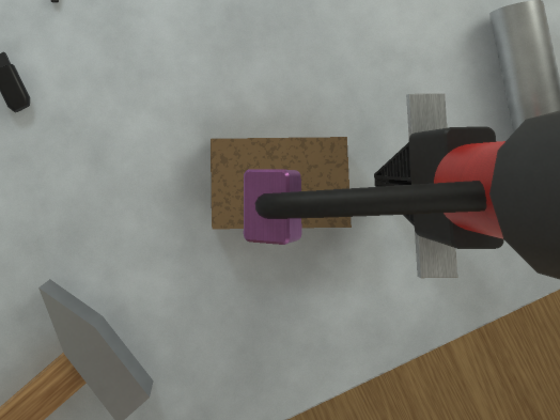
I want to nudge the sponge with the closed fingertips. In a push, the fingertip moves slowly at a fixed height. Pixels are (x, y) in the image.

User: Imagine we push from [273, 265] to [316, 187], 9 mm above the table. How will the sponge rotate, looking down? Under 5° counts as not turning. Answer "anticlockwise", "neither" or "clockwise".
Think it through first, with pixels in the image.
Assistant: In the image, it goes mostly up.
The center of mass is at [277, 181].
The push's line passes right of the center of mass.
Pushing up, right of the center of mass, turns it counterclockwise.
Answer: anticlockwise
